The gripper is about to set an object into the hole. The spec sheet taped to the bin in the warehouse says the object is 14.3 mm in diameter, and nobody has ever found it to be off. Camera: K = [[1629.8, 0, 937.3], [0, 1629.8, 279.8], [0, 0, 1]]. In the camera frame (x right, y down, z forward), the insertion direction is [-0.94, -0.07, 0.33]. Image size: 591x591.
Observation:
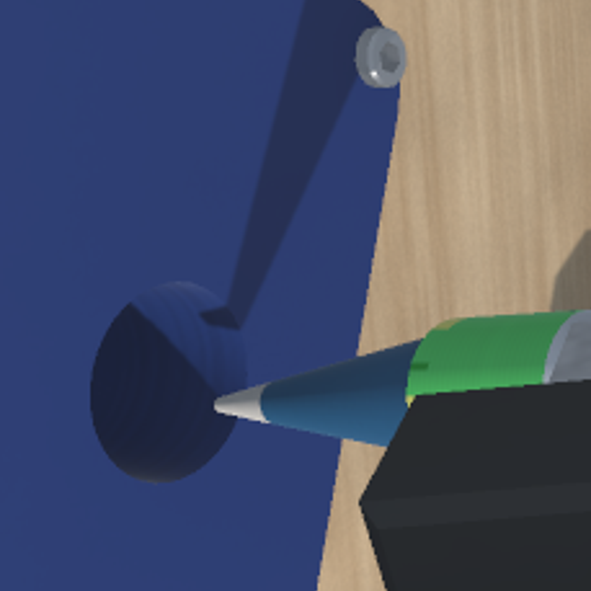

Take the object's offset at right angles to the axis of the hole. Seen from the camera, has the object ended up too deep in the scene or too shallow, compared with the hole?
Too deep
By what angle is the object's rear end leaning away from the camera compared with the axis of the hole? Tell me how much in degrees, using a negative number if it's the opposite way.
-5.3
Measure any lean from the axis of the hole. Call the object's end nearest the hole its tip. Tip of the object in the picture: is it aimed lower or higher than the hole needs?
lower
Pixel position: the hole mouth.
(173, 382)
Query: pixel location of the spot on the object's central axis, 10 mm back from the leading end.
(295, 401)
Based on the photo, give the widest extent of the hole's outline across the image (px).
203
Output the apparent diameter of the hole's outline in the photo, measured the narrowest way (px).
153
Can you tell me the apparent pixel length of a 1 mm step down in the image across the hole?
10.3
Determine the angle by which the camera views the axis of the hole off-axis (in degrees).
45.9
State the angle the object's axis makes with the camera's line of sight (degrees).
42.4
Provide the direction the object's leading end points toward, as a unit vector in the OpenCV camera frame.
[-0.91, 0.06, 0.40]
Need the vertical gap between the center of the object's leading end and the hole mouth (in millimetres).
2
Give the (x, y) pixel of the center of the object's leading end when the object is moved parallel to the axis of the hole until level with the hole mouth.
(202, 402)
